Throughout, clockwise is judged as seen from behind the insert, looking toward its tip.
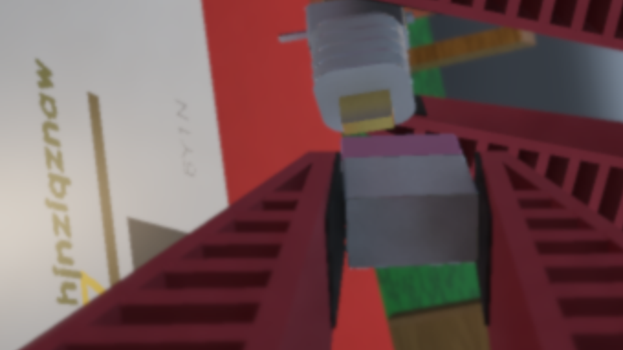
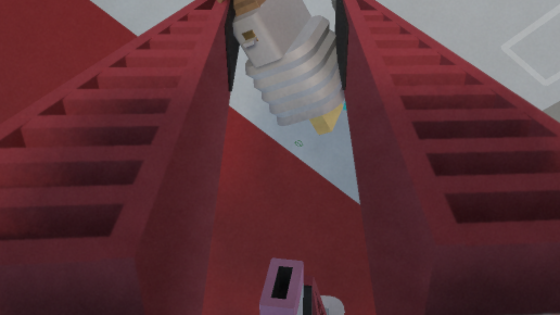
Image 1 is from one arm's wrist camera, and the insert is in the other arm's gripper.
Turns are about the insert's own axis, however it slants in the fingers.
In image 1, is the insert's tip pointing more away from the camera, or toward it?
Toward

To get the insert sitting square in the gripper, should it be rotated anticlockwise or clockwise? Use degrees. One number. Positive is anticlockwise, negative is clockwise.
23
